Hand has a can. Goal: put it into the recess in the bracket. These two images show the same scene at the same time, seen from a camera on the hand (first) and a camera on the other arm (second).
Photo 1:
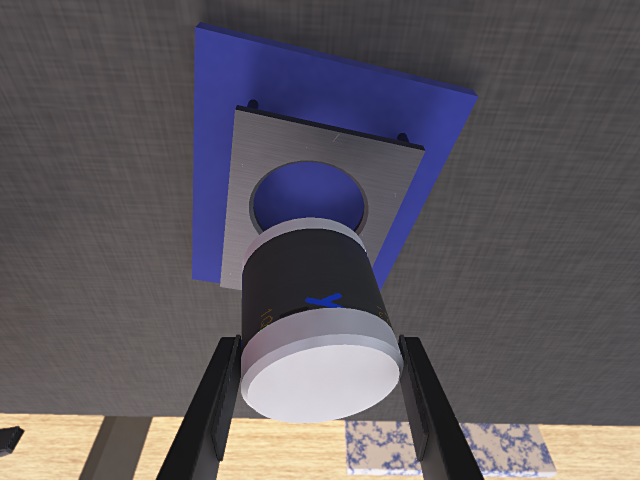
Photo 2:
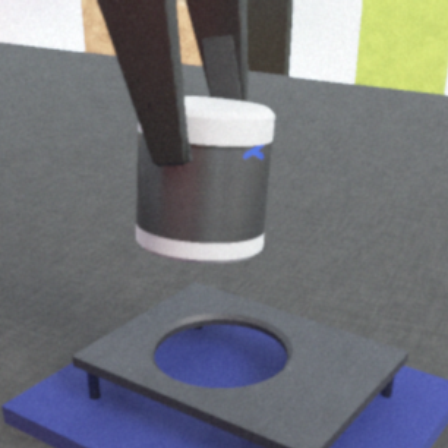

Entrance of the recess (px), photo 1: (308, 213)
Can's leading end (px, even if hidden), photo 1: (304, 263)
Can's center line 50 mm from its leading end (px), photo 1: (322, 374)
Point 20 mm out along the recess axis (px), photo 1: (307, 238)
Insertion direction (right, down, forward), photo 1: [0.00, -0.66, 0.75]
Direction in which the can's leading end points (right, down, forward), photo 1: [-0.14, -0.66, 0.74]
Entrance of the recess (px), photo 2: (221, 347)
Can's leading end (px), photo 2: (199, 245)
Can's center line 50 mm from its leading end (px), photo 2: (206, 117)
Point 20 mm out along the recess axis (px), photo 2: (221, 306)
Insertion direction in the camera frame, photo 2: [-0.03, 0.85, 0.52]
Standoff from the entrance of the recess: 46 mm
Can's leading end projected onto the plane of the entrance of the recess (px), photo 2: (200, 343)
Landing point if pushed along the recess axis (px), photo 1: (307, 198)

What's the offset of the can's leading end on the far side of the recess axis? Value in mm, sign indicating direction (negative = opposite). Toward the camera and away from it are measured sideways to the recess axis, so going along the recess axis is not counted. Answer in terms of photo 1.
-9

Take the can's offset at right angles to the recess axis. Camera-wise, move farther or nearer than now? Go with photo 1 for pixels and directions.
Farther

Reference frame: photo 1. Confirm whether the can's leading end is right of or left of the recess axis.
Left
